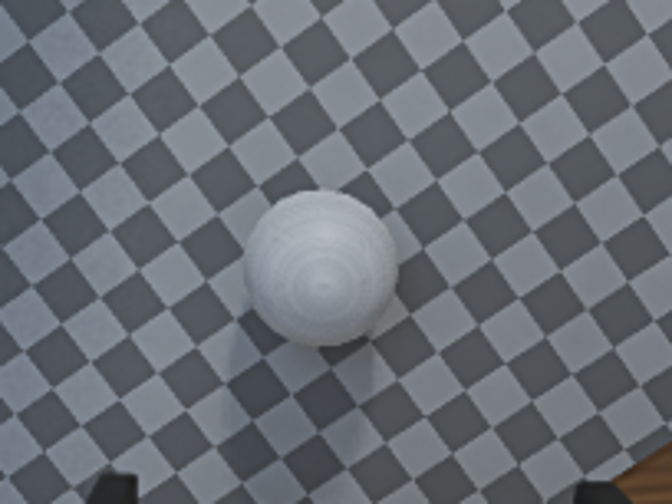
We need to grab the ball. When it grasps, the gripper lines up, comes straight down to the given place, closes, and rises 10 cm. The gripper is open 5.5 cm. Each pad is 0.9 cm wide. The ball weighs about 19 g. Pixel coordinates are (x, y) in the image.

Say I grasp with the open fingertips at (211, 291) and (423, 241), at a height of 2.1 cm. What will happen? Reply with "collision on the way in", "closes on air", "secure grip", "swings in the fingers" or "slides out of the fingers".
secure grip
